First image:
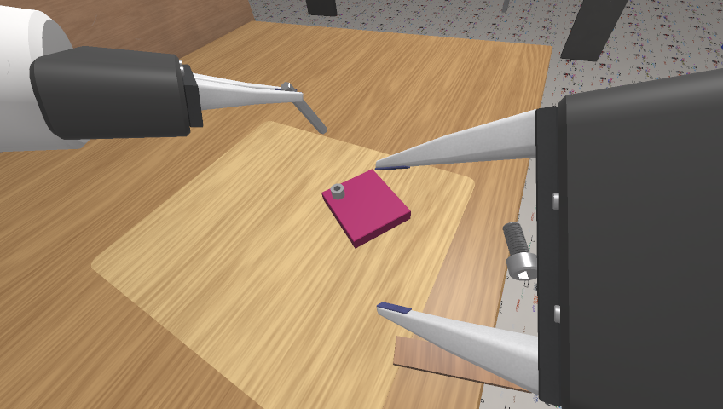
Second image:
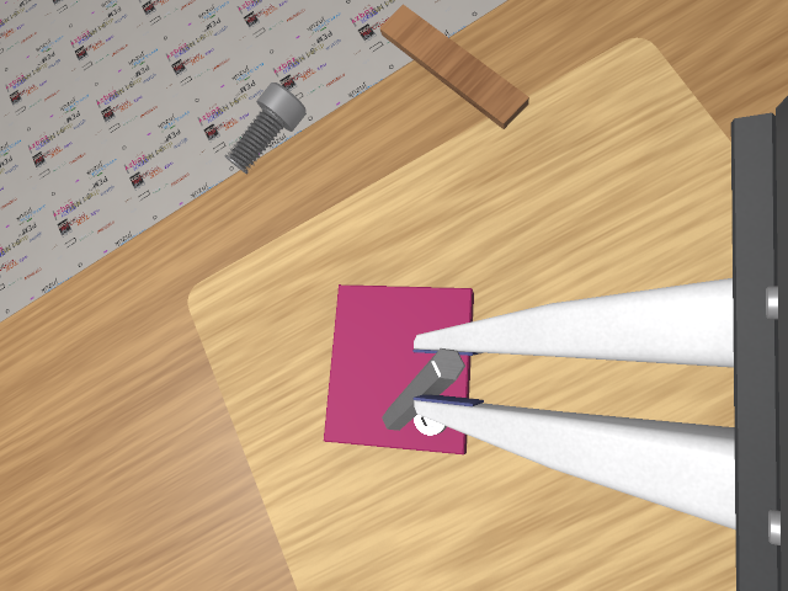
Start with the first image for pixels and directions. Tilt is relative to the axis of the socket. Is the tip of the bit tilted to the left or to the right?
The tip is tilted to the right.
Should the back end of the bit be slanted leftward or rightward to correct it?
It should be slanted rightward.
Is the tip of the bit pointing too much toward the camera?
No
